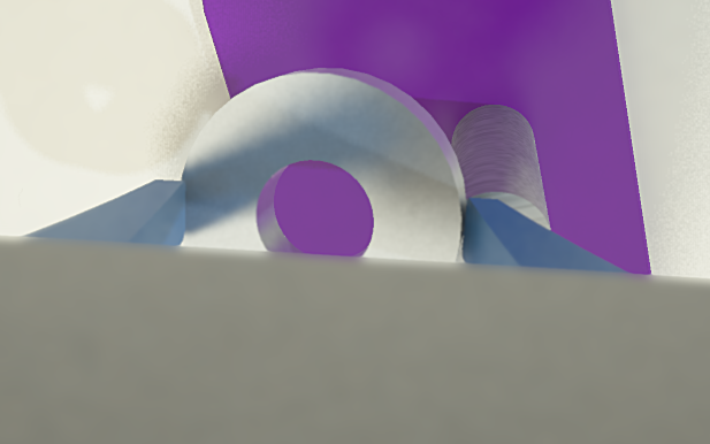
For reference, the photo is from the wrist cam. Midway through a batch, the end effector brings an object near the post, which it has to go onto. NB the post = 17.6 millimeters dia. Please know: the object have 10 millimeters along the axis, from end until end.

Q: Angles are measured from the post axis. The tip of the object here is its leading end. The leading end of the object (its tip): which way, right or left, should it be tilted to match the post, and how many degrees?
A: Left, 5°
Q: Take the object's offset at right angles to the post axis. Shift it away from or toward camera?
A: Away
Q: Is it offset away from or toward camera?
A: Toward
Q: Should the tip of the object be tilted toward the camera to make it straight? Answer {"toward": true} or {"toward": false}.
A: {"toward": true}
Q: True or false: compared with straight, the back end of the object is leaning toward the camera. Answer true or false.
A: true
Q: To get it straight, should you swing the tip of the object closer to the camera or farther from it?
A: closer
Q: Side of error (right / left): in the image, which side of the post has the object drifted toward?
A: Left
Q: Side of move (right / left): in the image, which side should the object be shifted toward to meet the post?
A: Right
